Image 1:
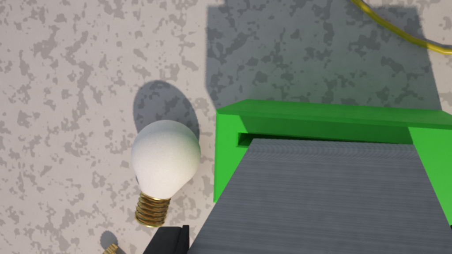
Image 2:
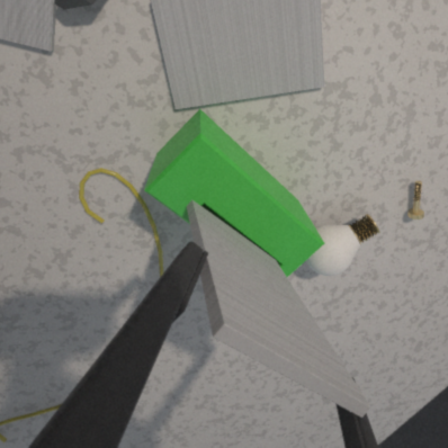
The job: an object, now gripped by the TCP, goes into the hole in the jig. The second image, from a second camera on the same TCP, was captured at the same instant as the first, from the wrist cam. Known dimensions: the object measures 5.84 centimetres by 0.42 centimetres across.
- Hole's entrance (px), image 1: [313, 145]
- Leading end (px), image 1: [330, 146]
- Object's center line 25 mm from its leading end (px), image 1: [328, 172]
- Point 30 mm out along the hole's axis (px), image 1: [305, 161]
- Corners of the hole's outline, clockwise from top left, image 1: [237, 132], [396, 145], [395, 159], [237, 145]
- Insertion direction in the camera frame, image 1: [0.26, -0.14, 0.95]
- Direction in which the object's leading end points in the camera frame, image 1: [0.25, -0.30, 0.92]
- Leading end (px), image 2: [233, 234]
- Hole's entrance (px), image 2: [242, 239]
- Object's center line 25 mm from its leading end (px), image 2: [244, 257]
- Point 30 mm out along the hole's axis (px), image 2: [250, 276]
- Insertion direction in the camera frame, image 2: [-0.20, -0.37, 0.91]
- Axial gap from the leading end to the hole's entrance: 0.9 mm
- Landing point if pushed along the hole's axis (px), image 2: [233, 233]
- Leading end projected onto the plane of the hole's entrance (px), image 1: [330, 145]

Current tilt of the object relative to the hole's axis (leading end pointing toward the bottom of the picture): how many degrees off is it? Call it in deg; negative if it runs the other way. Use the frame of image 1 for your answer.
-9.5

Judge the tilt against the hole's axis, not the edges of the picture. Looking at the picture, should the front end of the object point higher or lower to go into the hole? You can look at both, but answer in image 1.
lower

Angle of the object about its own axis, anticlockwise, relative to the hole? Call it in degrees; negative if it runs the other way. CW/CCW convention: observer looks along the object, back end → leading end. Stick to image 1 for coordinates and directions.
2.2
